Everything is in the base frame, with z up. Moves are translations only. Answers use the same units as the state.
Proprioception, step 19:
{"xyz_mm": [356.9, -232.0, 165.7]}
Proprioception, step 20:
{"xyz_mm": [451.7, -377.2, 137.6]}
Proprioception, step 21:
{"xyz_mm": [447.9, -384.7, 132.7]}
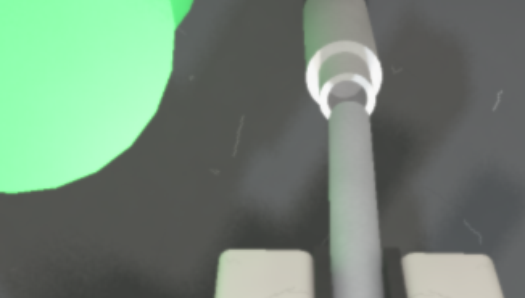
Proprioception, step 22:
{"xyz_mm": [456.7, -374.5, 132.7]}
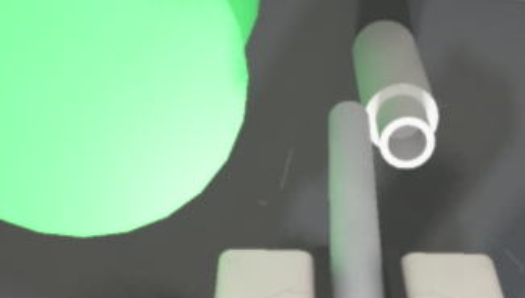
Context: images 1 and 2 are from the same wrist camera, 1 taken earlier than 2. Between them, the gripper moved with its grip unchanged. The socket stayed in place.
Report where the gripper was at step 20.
[451.7, -377.2, 137.6]
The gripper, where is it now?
[456.7, -374.5, 132.7]
